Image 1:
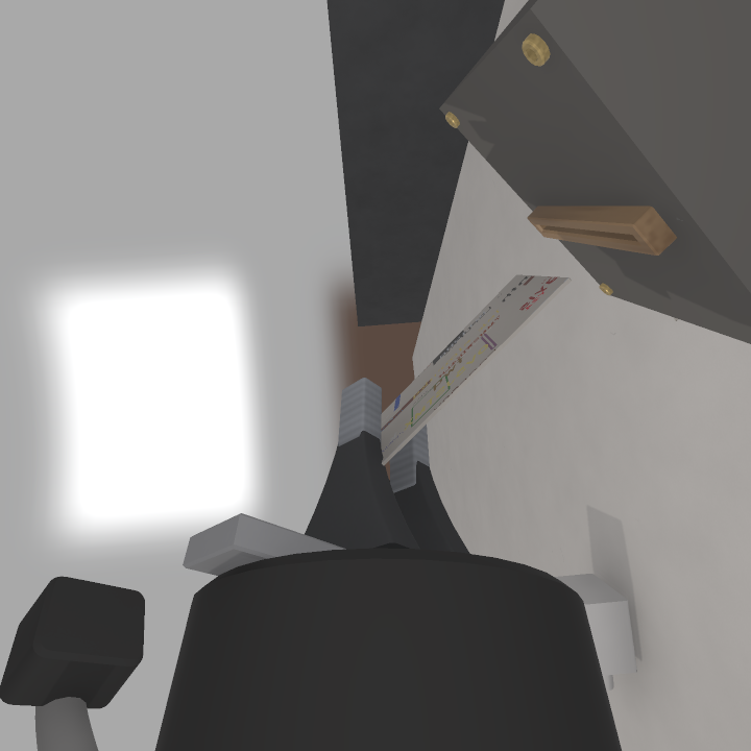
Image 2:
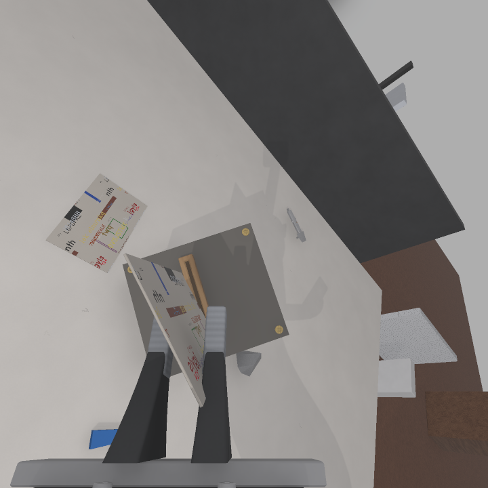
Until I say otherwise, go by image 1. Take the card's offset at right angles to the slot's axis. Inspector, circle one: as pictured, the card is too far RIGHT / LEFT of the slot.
Right
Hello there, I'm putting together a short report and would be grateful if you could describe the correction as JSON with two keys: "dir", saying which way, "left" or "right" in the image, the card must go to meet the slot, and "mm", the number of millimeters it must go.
{"dir": "left", "mm": 0.7}
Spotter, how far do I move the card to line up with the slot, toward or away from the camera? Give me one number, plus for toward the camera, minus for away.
-8.2 mm
